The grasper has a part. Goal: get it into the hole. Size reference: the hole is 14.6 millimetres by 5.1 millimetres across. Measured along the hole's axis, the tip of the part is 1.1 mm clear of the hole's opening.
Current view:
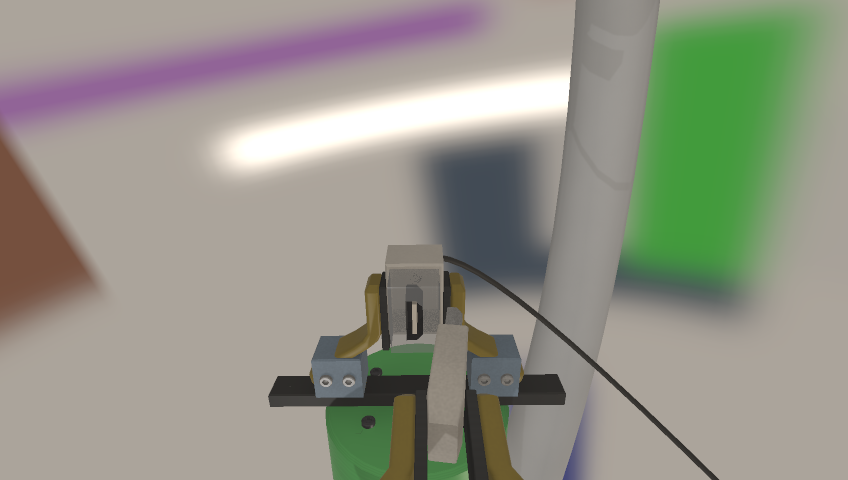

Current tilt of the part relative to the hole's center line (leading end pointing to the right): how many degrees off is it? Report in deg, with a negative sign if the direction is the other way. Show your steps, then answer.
Leading end at [454, 325]
30 mm back along its center line: [446, 406]
If it were straight, that would be at [463, 406]
The difference has a component of 16.6 px to the left
At about 4.24 px/mm, that's 16.6 / 4.24 = 3.9 mm
Its back end leans asin(3.9 / 30) = 7° that way, so its leading end points to the right
So: +7
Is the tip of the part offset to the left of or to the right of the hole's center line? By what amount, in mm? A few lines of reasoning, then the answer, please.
Leading end at [454, 325], hole at [414, 321]
Gap along the axis ≈ 1.1 mm
Pushed straight in, it lands at [454, 323]
Its miss has a component of 39.8 px to the right
Scale that way ≈ 3.31 px/mm
Offset = 39.8 / 3.31 = 12.0 mm
So: 12.0 mm right
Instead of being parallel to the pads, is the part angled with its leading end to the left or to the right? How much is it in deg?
8° right
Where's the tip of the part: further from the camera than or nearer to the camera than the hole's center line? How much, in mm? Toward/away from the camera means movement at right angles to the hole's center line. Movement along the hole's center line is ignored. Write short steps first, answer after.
Leading end at [454, 325], hole at [414, 321]
Gap along the axis ≈ 1.1 mm
Pushed straight in, it lands at [454, 323]
Its miss has a component of 3.6 px further from the camera
Scale that way ≈ 2.65 px/mm
Offset = 3.6 / 2.65 = 1.4 mm
So: 1.4 mm further
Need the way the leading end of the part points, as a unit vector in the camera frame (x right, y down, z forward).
[0.13, -0.45, 0.88]
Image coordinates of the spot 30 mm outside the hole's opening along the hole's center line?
[411, 400]
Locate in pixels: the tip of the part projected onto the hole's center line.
[414, 323]
